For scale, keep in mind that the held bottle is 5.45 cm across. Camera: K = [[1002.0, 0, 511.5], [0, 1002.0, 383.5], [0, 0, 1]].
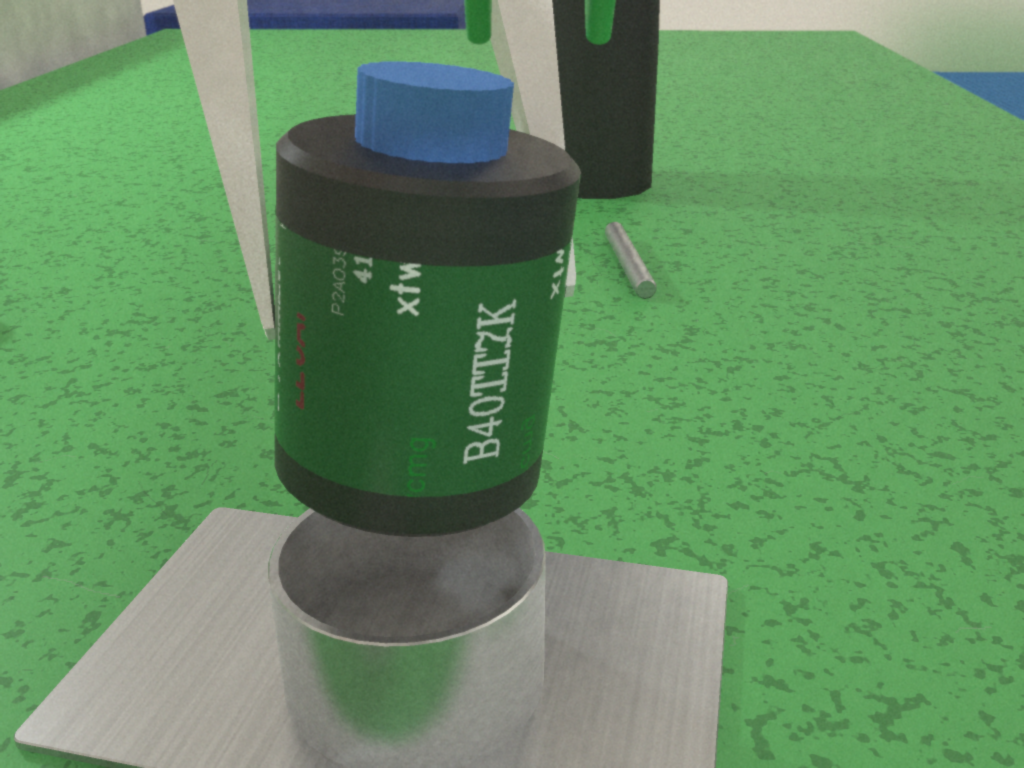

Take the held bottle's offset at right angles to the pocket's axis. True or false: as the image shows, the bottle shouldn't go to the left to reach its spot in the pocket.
False
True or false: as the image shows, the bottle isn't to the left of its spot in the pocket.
True
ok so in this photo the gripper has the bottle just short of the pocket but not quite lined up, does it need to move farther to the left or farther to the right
farther to the left
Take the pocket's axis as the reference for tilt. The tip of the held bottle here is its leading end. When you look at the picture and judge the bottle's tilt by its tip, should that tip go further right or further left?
The tip should go further right.
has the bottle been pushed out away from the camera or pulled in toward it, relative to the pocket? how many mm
pulled in toward the camera, 1 mm
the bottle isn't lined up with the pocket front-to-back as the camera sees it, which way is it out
forward, toward the camera
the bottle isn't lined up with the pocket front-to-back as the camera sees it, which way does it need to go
back, away from the camera
